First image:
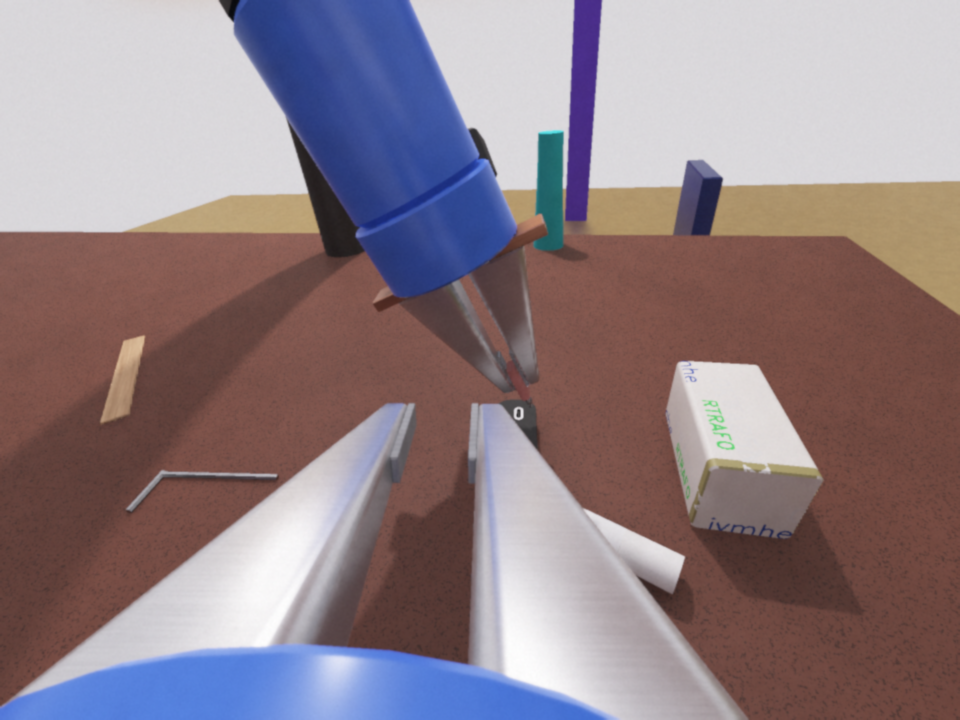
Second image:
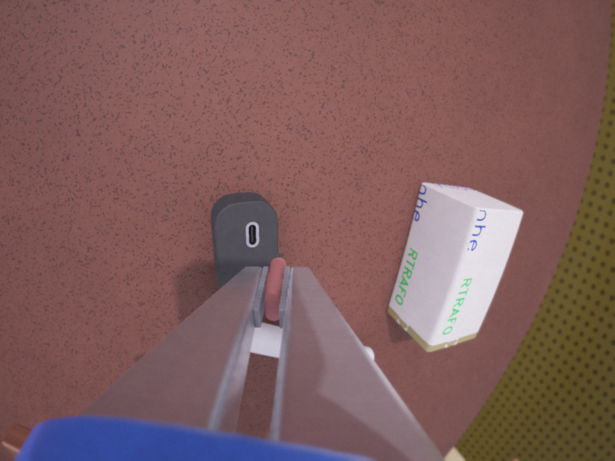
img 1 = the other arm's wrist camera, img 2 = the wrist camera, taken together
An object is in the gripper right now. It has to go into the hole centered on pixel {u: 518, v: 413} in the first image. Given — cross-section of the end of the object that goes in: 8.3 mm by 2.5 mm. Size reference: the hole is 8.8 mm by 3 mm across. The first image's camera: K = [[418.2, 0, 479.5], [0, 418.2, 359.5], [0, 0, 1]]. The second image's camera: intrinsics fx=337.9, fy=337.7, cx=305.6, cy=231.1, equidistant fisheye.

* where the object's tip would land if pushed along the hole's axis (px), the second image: [270, 247]
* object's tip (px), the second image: [280, 262]
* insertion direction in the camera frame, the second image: [-0.37, -0.38, 0.85]
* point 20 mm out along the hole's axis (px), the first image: [518, 388]
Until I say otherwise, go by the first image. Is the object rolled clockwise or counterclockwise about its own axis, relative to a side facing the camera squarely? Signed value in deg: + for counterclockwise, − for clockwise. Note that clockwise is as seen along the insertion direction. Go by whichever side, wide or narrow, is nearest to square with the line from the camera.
-15
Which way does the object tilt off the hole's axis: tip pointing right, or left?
right
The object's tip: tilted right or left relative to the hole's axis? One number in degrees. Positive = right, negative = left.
+23
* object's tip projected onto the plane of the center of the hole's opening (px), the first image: [530, 420]
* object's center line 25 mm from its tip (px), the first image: [513, 371]
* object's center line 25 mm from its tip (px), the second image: [274, 299]
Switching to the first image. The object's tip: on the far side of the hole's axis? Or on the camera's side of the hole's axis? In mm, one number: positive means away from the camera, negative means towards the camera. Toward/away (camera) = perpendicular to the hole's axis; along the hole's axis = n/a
-6.6
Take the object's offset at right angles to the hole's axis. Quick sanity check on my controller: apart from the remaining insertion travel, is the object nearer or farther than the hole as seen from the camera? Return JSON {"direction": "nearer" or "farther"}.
{"direction": "nearer"}
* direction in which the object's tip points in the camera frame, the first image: [0.44, 0.76, 0.47]
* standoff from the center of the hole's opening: 13.8 mm
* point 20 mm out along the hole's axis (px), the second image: [265, 257]
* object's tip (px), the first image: [530, 403]
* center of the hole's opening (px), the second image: [252, 234]
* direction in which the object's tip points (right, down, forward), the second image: [0.01, -0.39, 0.92]
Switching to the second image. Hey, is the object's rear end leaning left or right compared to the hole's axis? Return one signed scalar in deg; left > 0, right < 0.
+23
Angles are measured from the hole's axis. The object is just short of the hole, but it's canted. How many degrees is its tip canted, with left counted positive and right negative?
-23°
